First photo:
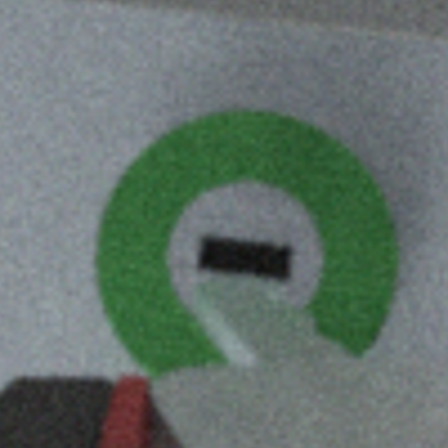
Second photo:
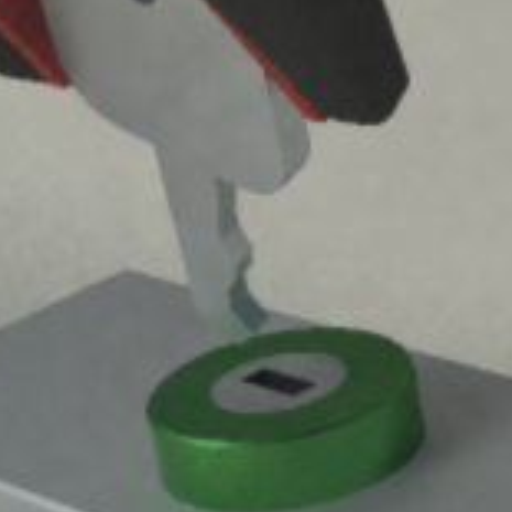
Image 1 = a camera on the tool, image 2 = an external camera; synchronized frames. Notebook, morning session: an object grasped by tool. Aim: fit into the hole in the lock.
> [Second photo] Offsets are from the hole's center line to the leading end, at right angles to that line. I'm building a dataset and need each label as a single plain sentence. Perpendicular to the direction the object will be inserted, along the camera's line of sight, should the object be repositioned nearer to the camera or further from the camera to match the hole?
It should be repositioned further from the camera.
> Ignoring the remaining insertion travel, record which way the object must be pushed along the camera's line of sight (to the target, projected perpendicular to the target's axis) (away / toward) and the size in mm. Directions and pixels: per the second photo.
Away, 2 mm
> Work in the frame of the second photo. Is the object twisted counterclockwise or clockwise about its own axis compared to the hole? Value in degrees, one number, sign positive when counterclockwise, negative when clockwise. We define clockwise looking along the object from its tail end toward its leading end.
6
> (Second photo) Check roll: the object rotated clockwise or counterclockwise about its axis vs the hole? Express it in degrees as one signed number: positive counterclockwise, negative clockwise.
6
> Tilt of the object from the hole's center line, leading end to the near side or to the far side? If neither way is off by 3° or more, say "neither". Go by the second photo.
Far side
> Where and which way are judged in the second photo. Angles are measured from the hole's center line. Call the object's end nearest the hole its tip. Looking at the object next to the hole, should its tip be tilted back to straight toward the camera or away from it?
Its tip should be tilted back toward the camera.
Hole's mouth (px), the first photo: [245, 258]
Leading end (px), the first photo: [232, 290]
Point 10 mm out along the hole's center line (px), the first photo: [235, 247]
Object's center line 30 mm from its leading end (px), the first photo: [334, 402]
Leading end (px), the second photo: [239, 331]
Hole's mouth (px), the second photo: [278, 382]
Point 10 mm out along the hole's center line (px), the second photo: [260, 290]
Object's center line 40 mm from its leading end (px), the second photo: [166, 38]
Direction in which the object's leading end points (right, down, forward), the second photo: [0.13, 0.57, 0.81]
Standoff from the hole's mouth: 7 mm
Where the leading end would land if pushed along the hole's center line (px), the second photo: [252, 395]
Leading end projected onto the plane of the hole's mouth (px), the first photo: [238, 295]
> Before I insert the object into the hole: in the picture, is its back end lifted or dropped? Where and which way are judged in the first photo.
Dropped
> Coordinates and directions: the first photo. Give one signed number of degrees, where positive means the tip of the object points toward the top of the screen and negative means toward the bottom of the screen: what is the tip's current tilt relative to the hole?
19
